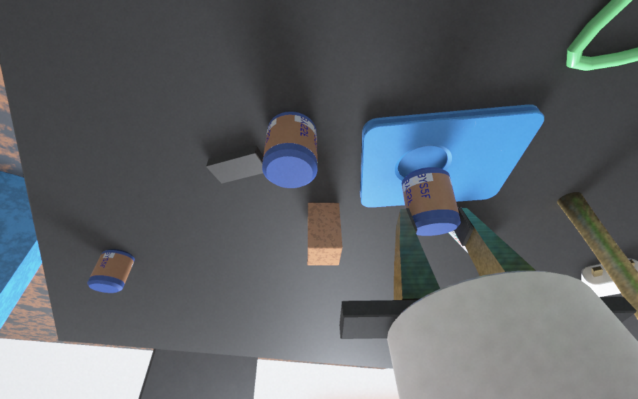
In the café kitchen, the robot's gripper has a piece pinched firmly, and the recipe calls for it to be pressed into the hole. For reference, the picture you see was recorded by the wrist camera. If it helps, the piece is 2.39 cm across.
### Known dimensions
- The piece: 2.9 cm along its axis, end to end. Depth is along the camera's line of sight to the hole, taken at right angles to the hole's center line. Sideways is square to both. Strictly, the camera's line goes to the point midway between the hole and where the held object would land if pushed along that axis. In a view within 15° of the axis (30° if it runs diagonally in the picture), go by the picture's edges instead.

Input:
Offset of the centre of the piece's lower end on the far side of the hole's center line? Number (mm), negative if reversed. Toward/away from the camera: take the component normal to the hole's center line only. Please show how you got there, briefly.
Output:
Leading end at (424, 176), hole at (422, 165)
Gap along the axis ≈ 7.0 mm
Pushed straight in, it lands at (421, 167)
Its miss has a component of 1.2 px further from the camera
Scale that way ≈ 1.21 px/mm
Offset = 1.2 / 1.21 = 1.0 mm
Final answer: 1.0
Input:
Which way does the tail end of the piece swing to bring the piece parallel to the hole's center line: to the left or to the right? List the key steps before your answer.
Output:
Leading end at (424, 176)
20 mm back along its center line: (431, 212)
If it were straight, that would be at (434, 207)
The difference has a component of 4.8 px to the left
At about 2.18 px/mm, that's 4.8 / 2.18 = 2.2 mm
Its tail end leans asin(2.2 / 20) = 6° that way, so its leading end points to the right
Final answer: right
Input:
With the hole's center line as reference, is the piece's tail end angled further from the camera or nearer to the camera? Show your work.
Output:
Leading end at (424, 176)
20 mm back along its center line: (431, 212)
If it were straight, that would be at (434, 207)
The difference has a component of 4.6 px further from the camera
At about 1.1 px/mm, that's 4.6 / 1.1 = 4.2 mm
Its tail end leans asin(4.2 / 20) = 12° that way, so its leading end points nearer to the camera
Final answer: further
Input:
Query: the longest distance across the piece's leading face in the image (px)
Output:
40 px
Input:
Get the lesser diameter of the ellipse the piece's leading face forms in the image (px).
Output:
17 px
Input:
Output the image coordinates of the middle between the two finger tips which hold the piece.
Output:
(430, 216)
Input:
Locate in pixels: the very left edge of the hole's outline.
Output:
(399, 173)
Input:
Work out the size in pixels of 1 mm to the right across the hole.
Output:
2.0
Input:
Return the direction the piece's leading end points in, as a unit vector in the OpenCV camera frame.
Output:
[-0.02, -0.91, 0.41]
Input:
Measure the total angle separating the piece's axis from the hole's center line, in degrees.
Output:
14°
